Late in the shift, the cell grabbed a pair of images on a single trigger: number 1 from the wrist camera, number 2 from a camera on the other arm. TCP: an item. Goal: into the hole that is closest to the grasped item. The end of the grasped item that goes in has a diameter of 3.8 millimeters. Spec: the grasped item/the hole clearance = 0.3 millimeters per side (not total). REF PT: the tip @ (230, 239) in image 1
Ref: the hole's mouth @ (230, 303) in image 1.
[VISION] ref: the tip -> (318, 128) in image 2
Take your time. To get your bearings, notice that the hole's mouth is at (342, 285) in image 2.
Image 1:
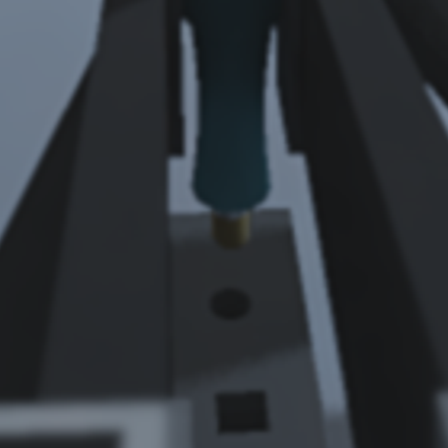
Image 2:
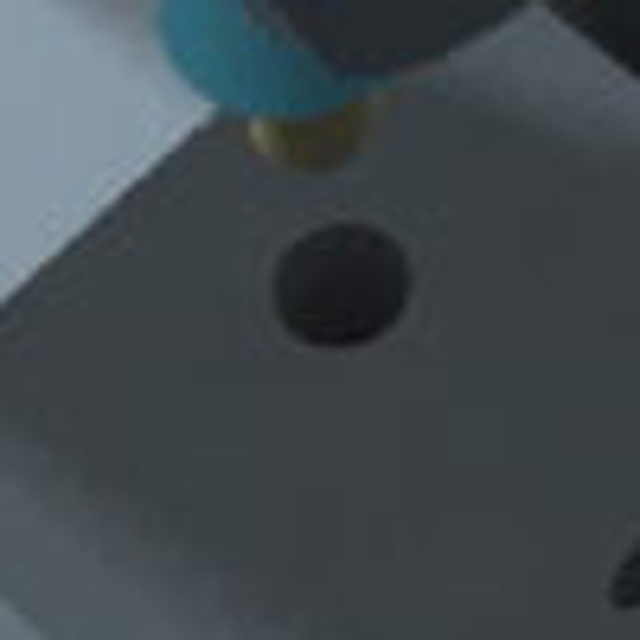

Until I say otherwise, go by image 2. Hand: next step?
It's lined up and straight, so guide it straight in.
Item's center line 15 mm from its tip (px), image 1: (231, 122)
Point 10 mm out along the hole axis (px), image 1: (230, 233)
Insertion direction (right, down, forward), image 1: [0.01, 0.78, 0.62]
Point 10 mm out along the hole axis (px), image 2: (311, 120)
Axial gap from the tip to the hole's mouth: 9 mm
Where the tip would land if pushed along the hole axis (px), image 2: (345, 281)
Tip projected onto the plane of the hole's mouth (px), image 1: (230, 305)
